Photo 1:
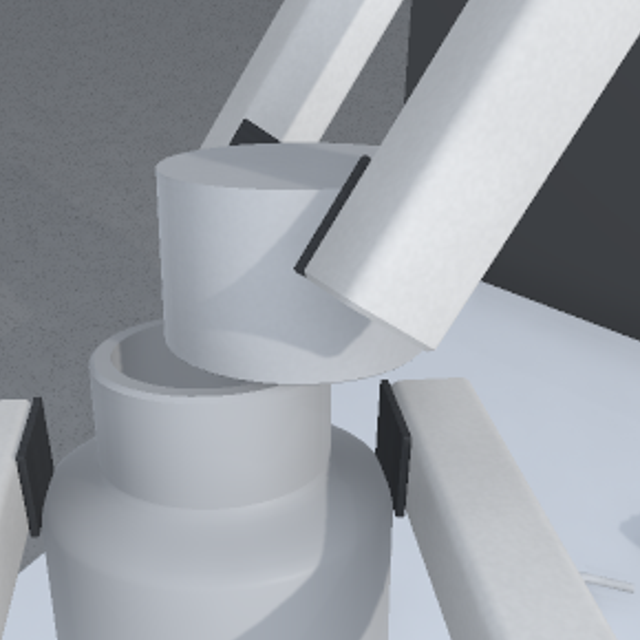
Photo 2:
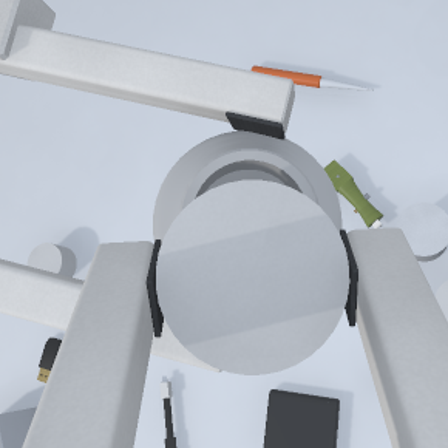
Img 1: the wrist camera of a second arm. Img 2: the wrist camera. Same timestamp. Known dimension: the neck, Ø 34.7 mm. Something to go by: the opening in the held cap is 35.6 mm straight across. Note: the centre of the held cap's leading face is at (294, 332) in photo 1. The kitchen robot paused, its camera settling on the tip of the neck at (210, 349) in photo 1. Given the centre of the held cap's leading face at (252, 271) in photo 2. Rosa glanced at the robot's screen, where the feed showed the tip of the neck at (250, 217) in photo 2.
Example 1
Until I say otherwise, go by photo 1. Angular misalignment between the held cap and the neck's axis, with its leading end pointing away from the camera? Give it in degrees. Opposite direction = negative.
1
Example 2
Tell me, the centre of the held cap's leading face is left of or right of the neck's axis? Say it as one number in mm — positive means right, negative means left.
12.3
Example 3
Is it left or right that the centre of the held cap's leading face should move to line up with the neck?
left
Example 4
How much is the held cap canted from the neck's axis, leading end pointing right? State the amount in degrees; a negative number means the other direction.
-1
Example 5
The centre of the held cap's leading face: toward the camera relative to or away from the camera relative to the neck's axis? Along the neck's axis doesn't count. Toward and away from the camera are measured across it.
away
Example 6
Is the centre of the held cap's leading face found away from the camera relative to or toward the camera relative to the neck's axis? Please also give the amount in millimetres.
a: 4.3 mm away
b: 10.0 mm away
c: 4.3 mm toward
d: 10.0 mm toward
a
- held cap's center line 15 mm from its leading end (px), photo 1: (294, 233)
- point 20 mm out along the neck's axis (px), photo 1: (203, 210)
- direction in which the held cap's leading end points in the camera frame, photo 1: [0.02, 0.93, 0.37]
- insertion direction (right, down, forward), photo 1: [0.04, 0.94, 0.35]
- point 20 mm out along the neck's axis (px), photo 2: (252, 211)
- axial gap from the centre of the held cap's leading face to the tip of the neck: 0.6 mm
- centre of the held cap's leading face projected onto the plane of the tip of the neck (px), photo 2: (252, 271)
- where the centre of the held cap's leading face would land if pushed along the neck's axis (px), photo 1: (294, 336)
